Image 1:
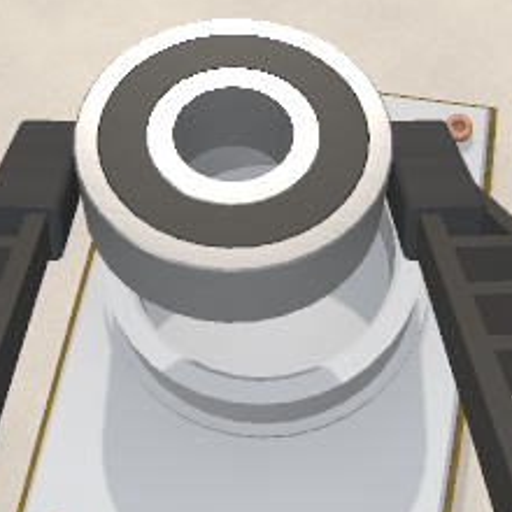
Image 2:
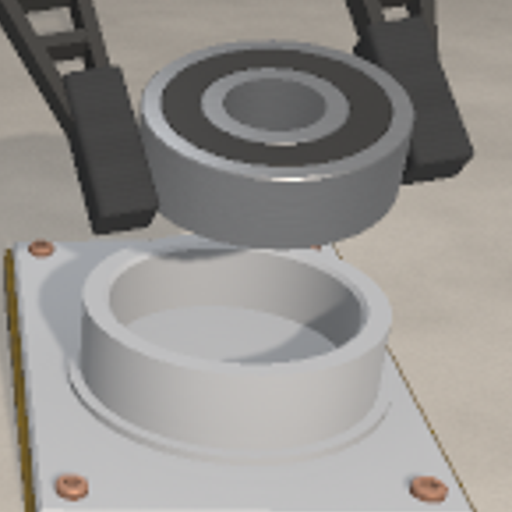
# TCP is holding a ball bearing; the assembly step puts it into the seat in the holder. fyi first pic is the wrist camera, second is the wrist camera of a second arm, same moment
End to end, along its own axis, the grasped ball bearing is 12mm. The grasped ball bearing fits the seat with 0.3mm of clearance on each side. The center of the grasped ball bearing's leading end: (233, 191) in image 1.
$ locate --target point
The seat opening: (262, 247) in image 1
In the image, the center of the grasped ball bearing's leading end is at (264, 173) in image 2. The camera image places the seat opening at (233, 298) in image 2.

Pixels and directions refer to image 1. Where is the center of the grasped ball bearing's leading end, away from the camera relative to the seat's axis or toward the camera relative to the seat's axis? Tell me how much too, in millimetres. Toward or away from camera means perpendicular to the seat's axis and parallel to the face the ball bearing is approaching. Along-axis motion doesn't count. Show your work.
Image 1: leading end at (233, 191), seat at (262, 247)
Image 2: leading end at (264, 173), seat at (233, 298)
Let g be the gap along the axis, d the offset away from image 1's camera, and s the offset to the right in image 1
s ≈ -3.0 mm
In image 1 it looks 7.8 mm out along the axis: 0.37 g + 0.93 d + 0.02 s = 7.8
In image 2 it looks 19.8 mm out along the axis: 0.88 g - 0.41 d - 0.24 s = 19.8
Solving: g = 21.6 mm, d = -0.1 mm
Answer: 0.1 mm toward
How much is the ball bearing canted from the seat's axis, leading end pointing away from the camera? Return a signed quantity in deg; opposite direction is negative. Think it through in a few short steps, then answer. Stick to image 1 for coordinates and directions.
If it were straight, the ball bearing would be seen about 25° from end-on
It's seen about 35° from end-on
Its tail end leans 35 - 25 = 10° away from the camera, so its leading end points toward the camera
Answer: -10
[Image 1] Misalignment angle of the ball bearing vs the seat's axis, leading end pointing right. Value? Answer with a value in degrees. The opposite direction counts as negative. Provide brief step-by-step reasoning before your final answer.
Leading end at (233, 191)
10 mm back along its center line: (233, 144)
If it were straight, that would be at (228, 156)
The difference has a component of 6.6 px right
At about 8.11 px/mm, that's 6.6 / 8.11 = 0.8 mm
Its tail end leans asin(0.8 / 10) = 5° that way, so its leading end points left
Answer: -5
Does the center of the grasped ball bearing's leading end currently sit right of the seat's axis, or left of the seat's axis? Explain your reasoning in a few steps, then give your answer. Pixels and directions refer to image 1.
Leading end at (233, 191), seat at (262, 247)
Gap along the axis ≈ 21.6 mm
Pushed straight in, it lands at (242, 251)
Its miss has a component of 20.3 px left
Scale that way ≈ 6.7 px/mm
Offset = 20.3 / 6.7 = 3.0 mm
Answer: left
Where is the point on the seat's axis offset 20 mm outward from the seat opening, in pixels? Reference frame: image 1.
(256, 191)
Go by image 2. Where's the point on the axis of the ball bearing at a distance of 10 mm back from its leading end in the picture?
(272, 118)
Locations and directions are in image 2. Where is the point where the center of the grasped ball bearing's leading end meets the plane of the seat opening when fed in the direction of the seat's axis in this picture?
(249, 294)
